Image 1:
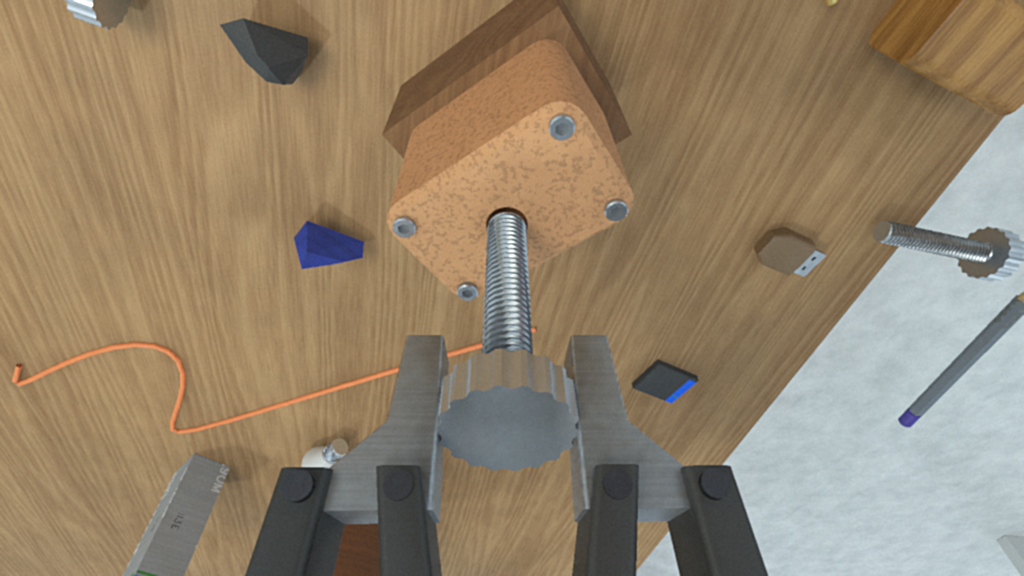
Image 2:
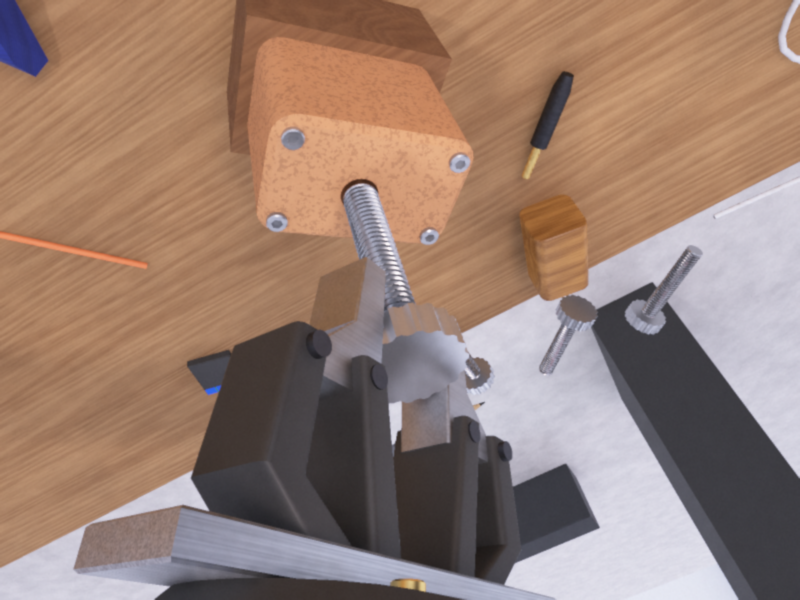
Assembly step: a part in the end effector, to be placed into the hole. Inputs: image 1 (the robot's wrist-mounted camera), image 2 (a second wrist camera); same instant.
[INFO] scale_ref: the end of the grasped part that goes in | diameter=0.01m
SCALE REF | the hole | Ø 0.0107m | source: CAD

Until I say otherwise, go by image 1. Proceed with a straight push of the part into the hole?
Yes. It's lined up and straight, so guide it straight in.
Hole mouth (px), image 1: [506, 225]
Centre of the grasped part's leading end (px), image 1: [506, 227]
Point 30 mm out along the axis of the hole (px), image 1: [507, 303]
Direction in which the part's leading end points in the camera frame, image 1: [-0.01, -0.64, 0.76]
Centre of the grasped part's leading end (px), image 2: [360, 197]
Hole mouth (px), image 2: [359, 194]
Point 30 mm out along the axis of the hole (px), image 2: [381, 267]
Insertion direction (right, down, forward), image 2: [-0.23, -0.71, 0.67]
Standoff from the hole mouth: 0.1 cm
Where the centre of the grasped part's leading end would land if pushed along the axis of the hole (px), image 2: [359, 194]
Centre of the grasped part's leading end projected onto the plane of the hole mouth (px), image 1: [506, 225]
